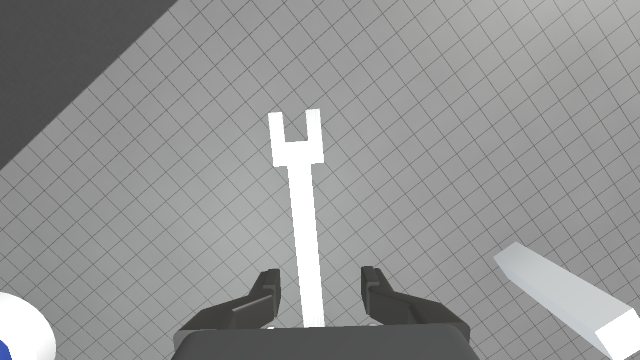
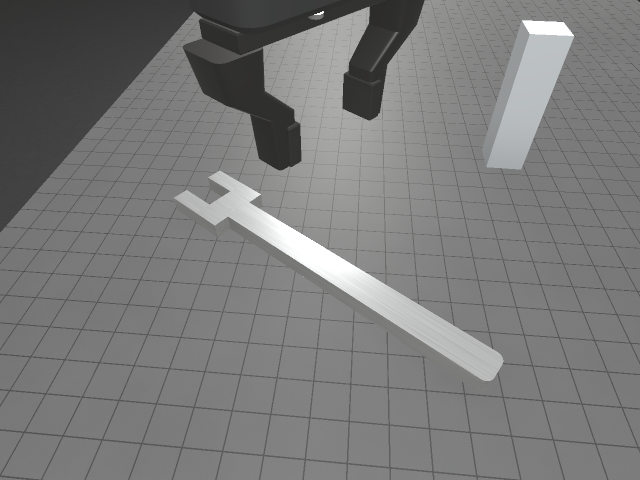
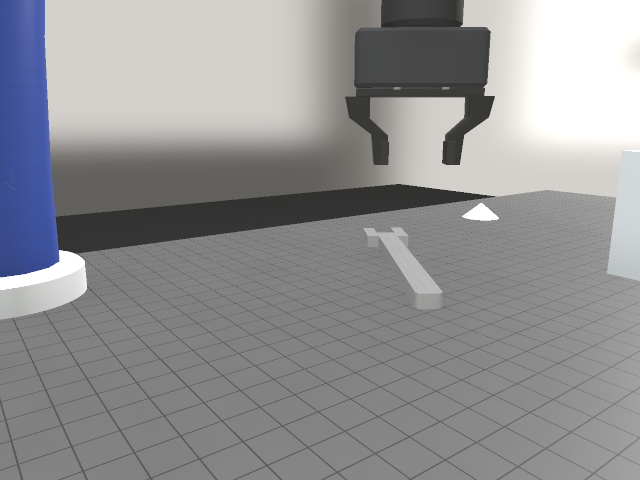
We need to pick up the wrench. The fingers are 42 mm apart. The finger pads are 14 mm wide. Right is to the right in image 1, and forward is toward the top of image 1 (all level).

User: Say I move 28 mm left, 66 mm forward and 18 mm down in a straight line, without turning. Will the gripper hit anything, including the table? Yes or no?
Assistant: No
